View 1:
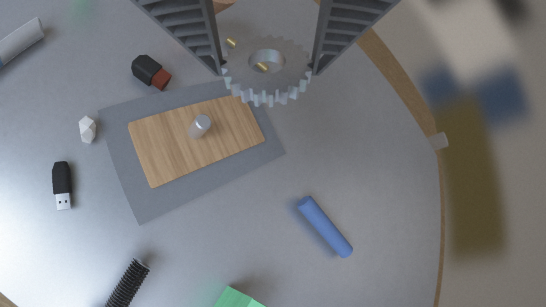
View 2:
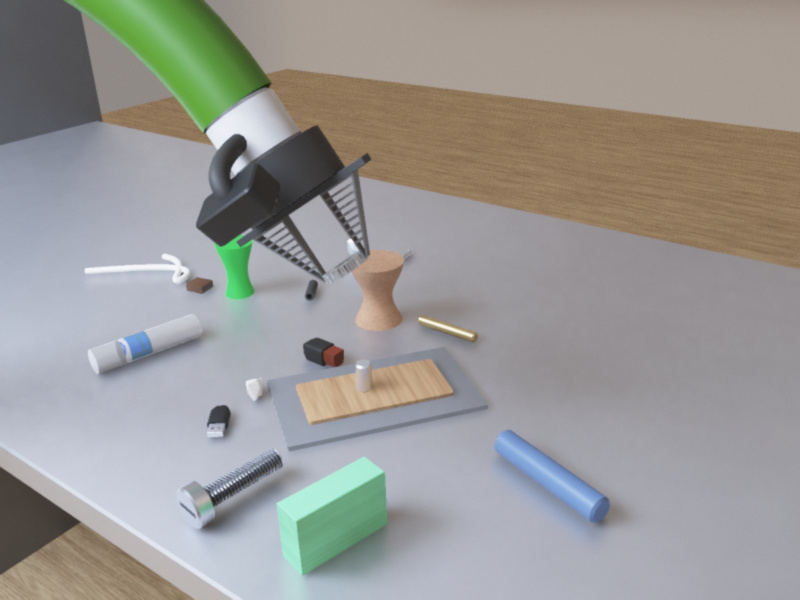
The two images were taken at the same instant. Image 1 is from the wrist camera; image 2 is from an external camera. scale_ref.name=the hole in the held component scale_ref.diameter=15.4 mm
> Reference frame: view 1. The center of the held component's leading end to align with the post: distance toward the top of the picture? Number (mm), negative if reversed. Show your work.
Lower end at [267, 72], post at [203, 121]
Gap along the axis ≈ 92.6 mm
Pushed straight on, it lands at [198, 142]
Its miss has a component of 21.7 px toward the bottom of the picture
Scale that way ≈ 1.18 px/mm
Offset = 21.7 / 1.18 = 18.4 mm
=> 18.4
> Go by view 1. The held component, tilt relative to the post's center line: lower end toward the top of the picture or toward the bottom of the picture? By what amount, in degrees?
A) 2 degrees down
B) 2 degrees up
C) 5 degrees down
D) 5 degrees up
C
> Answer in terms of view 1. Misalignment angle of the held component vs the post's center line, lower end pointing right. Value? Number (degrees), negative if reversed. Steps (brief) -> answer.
Lower end at [267, 72]
10 mm back along its center line: [266, 55]
If it were straight, that would be at [281, 60]
The difference has a component of 12.8 px left
At about 2.27 px/mm, that's 12.8 / 2.27 = 5.6 mm
Its top leans asin(5.6 / 10) = 34° that way, so its lower end points right
=> 34
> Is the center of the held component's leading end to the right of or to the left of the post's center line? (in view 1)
Left
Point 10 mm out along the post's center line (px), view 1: [208, 115]
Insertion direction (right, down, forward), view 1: [-0.57, 0.28, 0.77]
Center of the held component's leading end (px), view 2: [348, 270]
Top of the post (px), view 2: [363, 362]
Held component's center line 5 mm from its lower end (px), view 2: [344, 265]
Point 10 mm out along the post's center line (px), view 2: [362, 352]
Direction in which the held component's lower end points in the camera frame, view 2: [0.55, 0.82, 0.17]
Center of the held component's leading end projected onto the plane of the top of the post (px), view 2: [354, 374]
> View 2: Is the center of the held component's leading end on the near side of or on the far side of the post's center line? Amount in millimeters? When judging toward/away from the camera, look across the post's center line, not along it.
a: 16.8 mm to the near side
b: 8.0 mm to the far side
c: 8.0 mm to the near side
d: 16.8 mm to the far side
a
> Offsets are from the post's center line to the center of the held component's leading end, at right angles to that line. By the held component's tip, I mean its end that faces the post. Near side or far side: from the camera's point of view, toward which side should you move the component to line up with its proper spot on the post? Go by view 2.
Far side
